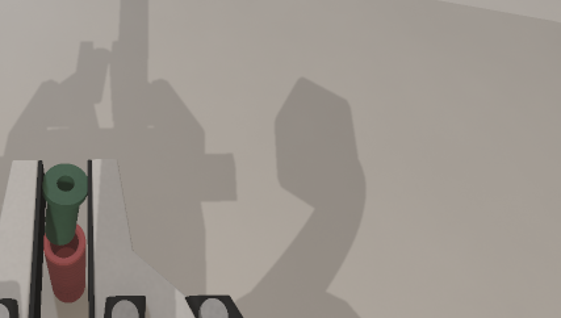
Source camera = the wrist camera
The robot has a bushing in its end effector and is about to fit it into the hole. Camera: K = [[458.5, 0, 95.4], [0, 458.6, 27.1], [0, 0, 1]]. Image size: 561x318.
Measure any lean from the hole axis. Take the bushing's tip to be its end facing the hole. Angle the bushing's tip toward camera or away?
away
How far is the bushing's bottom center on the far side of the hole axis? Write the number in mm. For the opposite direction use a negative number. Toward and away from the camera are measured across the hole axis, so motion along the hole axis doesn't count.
-5
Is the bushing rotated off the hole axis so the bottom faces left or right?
Left
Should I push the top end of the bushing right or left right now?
Left
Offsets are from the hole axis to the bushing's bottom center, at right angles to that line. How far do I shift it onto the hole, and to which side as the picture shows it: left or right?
1 mm to the right
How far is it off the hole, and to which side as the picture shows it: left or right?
1 mm to the left
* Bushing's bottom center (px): (60, 230)
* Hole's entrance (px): (64, 241)
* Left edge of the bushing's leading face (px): (44, 231)
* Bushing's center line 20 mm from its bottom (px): (65, 183)
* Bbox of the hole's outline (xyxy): [49, 226, 78, 257]
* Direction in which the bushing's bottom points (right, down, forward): [-0.11, 0.77, 0.62]
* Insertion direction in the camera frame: [-0.02, 0.66, 0.75]
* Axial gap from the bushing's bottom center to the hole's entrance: 26 mm
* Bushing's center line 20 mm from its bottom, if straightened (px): (56, 199)
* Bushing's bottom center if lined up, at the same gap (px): (60, 210)
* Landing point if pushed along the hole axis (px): (63, 259)
